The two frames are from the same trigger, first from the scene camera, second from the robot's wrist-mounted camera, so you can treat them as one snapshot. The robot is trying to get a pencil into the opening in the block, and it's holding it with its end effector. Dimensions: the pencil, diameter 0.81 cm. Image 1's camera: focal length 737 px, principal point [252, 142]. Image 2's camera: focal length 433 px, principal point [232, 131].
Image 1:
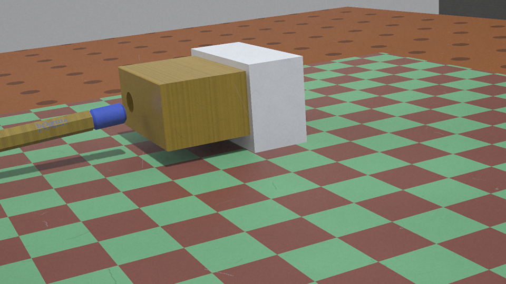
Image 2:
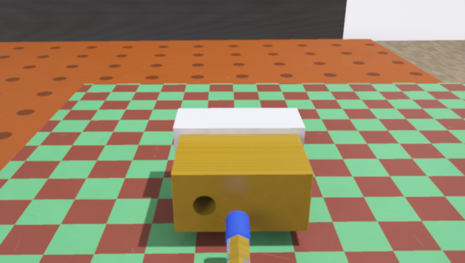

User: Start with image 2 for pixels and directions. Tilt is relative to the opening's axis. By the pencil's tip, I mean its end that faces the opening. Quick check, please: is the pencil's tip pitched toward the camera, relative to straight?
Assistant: Yes

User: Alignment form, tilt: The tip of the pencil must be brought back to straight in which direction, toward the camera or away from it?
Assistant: The tip must be brought back 3° away from the camera.

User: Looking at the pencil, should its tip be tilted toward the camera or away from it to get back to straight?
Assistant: away

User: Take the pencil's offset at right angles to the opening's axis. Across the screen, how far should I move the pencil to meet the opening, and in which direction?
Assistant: 11.7 mm to the left

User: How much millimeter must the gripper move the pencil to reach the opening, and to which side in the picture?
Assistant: 11.7 mm to the left

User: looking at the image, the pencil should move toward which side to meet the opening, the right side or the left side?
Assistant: the left side

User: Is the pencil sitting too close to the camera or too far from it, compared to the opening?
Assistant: Too far

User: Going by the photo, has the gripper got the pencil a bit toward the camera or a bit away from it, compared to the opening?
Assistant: A bit away from the camera, 0.8 mm.

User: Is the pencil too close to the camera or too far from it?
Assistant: Too far
